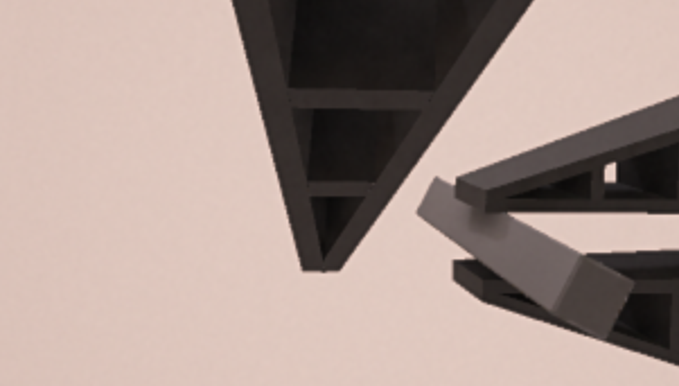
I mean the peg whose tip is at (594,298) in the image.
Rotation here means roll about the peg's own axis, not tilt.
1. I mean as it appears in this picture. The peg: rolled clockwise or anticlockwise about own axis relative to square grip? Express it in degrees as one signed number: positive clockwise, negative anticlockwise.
27
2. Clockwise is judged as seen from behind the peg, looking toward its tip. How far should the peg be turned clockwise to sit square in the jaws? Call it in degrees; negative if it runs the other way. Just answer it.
27
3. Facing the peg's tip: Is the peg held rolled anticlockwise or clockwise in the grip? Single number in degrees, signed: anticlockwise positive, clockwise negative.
-27
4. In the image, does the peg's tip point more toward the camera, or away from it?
Toward
